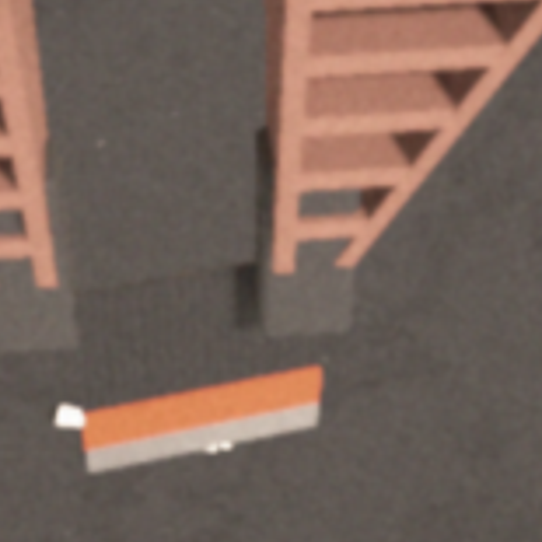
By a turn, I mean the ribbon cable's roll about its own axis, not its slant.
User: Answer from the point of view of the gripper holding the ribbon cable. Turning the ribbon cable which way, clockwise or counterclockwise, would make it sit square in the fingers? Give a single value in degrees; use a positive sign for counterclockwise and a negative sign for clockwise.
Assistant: -11
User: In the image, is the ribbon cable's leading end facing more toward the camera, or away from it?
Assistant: Away
